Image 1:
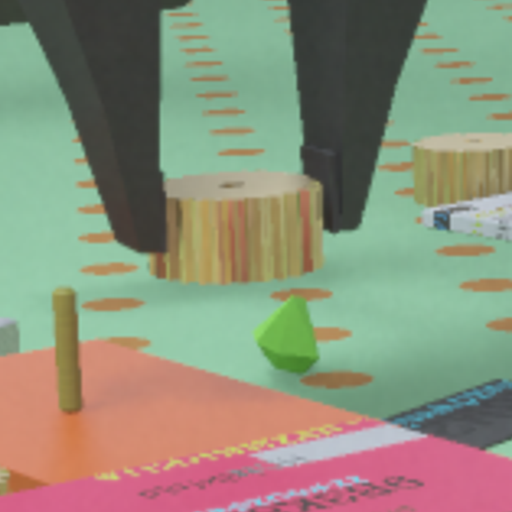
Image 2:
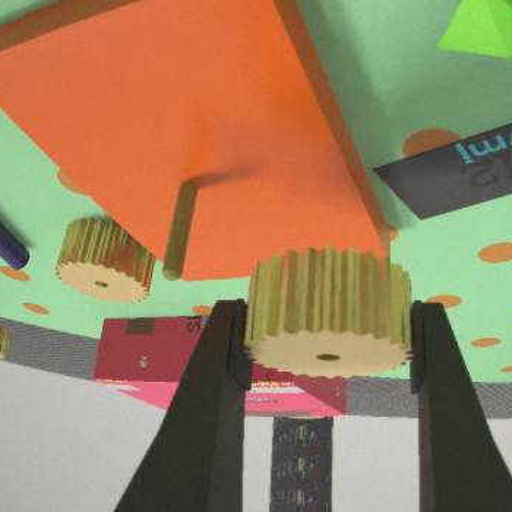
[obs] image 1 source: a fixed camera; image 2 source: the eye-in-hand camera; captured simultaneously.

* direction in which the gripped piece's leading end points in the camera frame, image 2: [0.00, -0.82, 0.58]
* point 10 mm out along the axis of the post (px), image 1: [61, 242]
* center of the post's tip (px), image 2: [171, 278]

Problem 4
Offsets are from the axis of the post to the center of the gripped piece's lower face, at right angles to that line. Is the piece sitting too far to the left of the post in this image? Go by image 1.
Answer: No

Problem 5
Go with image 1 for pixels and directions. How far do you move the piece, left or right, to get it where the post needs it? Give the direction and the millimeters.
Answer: 37.1 mm left
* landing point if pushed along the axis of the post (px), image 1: [236, 267]
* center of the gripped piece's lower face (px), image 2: [330, 283]
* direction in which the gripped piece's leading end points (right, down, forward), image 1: [0.07, 0.99, 0.13]
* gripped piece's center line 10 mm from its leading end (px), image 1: [233, 222]
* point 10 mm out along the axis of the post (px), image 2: [164, 316]
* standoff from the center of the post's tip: 0.1 mm
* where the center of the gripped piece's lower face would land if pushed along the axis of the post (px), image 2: [330, 282]
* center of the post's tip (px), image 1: [63, 287]
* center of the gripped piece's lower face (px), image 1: [236, 267]

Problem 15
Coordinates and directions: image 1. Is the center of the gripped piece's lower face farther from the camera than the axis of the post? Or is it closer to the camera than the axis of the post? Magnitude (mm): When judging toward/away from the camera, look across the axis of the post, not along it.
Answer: 13.1 mm farther

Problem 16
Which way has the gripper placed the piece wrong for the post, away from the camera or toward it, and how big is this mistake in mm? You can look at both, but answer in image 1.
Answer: Away from the camera, 13.1 mm.
